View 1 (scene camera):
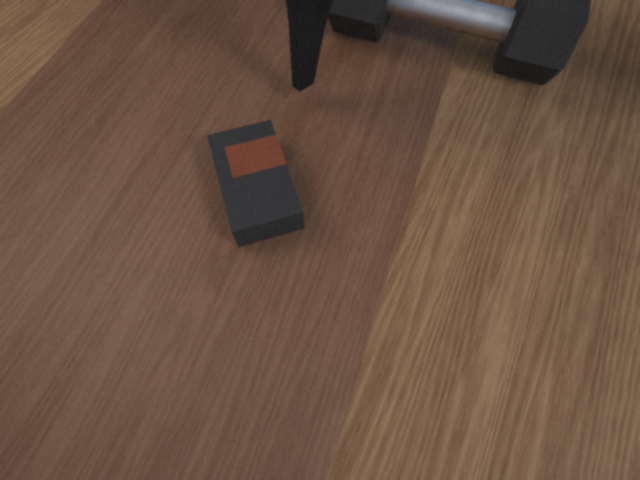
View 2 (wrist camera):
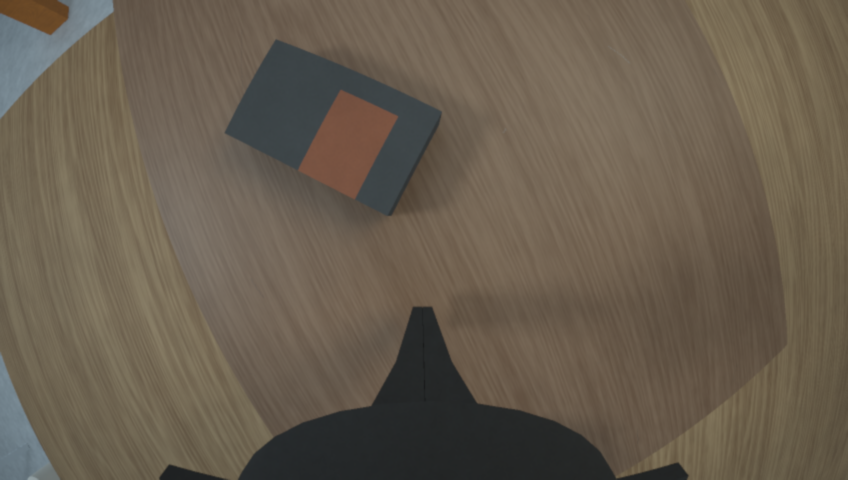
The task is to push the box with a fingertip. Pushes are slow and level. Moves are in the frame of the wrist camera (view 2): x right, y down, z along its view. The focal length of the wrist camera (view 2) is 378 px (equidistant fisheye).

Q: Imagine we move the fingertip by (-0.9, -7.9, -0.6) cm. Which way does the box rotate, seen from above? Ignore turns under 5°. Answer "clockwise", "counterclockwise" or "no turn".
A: counterclockwise

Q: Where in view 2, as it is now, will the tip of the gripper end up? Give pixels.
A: (401, 137)

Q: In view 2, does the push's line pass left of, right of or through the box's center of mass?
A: Right of it
